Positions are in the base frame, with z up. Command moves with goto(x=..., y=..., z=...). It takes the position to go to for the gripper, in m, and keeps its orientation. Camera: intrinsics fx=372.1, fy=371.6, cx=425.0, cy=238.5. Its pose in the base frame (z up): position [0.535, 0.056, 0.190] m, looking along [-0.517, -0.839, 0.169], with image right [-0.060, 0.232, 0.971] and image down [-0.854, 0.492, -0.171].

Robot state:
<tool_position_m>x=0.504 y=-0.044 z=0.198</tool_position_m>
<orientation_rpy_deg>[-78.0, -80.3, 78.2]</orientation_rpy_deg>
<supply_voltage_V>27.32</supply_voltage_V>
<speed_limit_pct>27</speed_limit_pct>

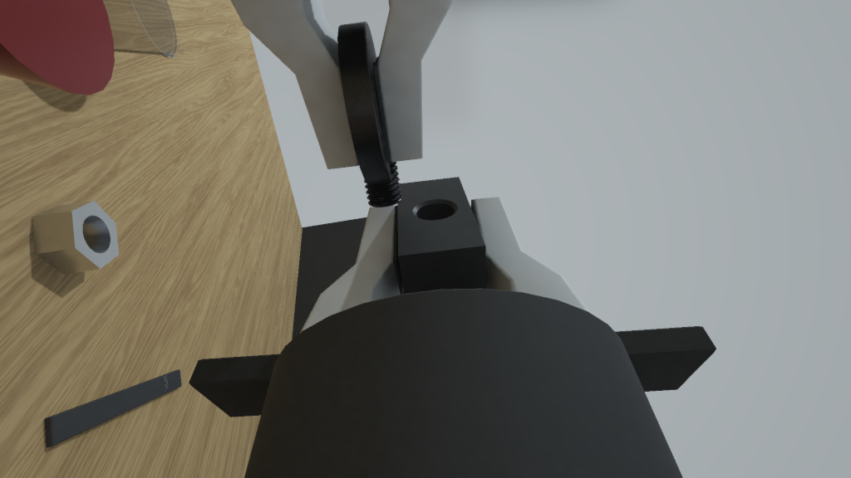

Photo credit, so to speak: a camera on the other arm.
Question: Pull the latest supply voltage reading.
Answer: 27.32 V
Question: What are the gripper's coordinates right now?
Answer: x=0.504 y=-0.044 z=0.198
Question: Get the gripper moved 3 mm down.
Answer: goto(x=0.504, y=-0.044, z=0.195)
